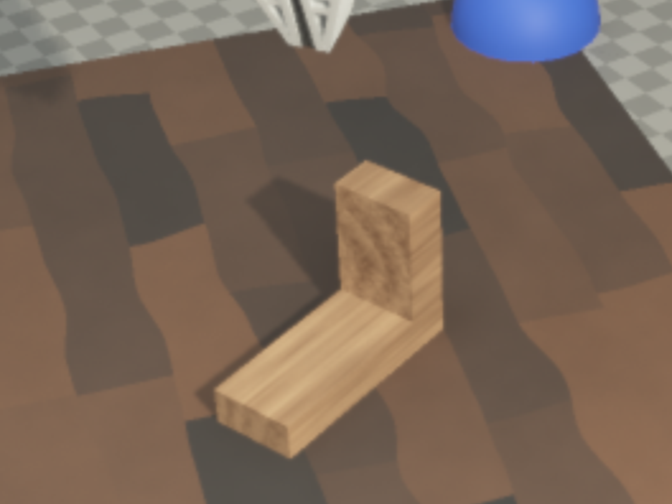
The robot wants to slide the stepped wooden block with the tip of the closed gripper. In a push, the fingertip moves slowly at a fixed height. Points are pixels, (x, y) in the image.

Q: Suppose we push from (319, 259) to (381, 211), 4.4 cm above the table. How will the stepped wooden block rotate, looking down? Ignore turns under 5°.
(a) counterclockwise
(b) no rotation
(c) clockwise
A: b
